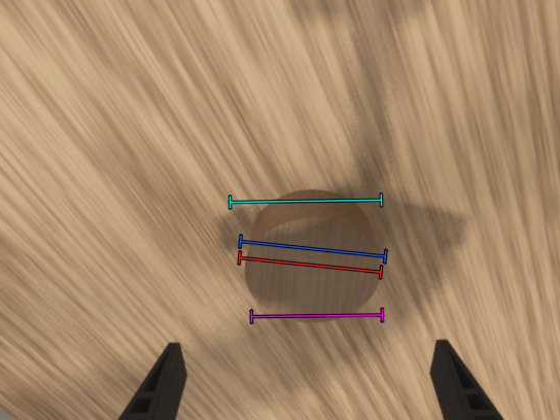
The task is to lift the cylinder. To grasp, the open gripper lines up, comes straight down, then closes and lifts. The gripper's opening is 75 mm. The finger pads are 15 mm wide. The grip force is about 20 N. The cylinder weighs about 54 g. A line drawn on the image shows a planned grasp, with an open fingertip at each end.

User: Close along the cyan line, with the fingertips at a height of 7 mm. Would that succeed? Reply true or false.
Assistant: false
